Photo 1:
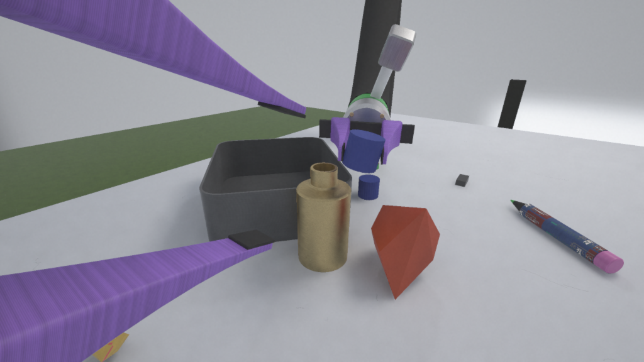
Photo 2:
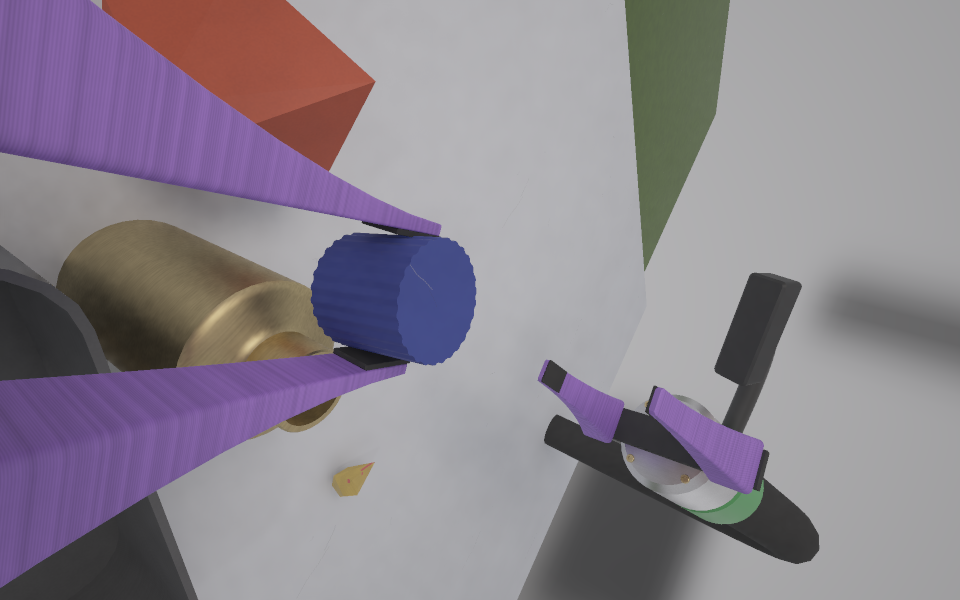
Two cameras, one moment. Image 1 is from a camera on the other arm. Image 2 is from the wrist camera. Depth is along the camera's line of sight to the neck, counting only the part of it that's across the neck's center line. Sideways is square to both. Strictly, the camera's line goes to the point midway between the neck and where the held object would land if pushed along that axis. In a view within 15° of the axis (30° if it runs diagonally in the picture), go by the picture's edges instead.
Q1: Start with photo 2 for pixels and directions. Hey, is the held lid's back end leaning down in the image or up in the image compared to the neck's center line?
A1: up
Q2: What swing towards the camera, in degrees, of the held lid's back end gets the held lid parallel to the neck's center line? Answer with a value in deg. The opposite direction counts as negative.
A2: -7
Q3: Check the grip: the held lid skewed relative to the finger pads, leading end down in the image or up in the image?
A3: down
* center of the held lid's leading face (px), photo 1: (359, 165)
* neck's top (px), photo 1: (324, 167)
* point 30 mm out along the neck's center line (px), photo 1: (324, 135)
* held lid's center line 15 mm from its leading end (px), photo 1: (363, 150)
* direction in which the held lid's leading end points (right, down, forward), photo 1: [-0.21, 0.89, 0.40]
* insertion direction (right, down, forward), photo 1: [-0.01, 0.91, 0.41]
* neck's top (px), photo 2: (313, 391)
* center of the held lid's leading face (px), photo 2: (358, 289)
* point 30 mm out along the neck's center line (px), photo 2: (390, 439)
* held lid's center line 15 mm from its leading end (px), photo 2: (399, 295)
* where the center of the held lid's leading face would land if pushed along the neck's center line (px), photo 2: (346, 284)
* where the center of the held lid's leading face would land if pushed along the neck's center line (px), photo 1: (358, 170)
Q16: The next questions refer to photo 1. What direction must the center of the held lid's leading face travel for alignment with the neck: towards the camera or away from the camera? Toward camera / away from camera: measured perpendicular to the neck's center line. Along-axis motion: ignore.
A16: away
